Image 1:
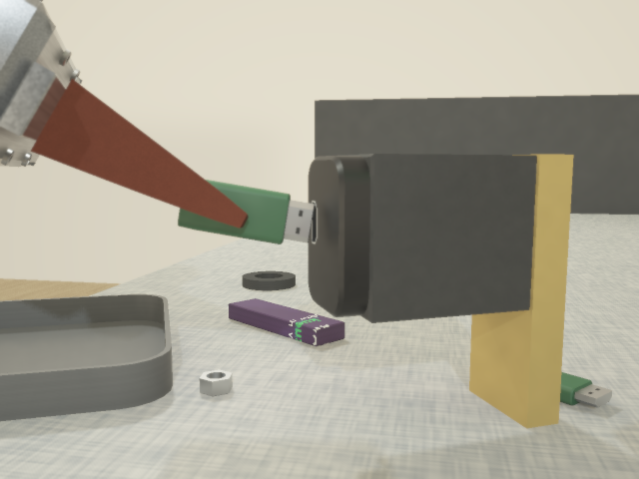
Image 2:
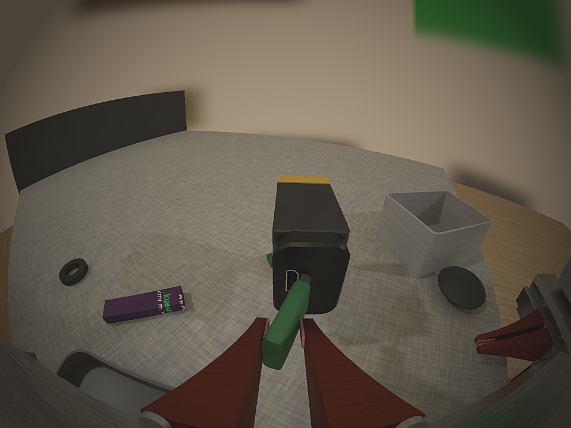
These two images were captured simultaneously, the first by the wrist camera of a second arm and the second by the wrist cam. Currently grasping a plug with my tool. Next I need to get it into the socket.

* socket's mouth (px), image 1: (314, 222)
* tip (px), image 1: (311, 223)
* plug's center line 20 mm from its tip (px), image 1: (255, 214)
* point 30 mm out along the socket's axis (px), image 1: (233, 224)
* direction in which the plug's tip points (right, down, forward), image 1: [0.99, 0.17, 0.00]
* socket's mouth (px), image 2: (292, 281)
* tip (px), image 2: (305, 285)
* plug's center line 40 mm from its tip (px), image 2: (278, 344)
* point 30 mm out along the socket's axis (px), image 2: (292, 330)
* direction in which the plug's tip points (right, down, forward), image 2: [0.33, -0.30, 0.90]
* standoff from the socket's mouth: 3.3 mm
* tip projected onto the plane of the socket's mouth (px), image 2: (305, 280)
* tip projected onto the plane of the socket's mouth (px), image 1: (320, 223)

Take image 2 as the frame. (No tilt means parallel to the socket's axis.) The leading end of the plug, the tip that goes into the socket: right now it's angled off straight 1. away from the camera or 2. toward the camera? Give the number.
1

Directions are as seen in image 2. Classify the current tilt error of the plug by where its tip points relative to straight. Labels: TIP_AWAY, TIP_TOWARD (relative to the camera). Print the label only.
TIP_AWAY

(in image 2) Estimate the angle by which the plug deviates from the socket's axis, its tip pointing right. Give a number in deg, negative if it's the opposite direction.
18

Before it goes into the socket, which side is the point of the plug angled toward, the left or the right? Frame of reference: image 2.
It's angled toward the right.

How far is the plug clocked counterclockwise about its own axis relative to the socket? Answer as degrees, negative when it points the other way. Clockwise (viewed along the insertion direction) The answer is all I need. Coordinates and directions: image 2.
1

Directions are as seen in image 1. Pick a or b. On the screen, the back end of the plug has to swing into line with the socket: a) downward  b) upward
a

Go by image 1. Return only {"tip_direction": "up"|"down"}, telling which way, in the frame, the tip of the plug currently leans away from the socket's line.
{"tip_direction": "down"}
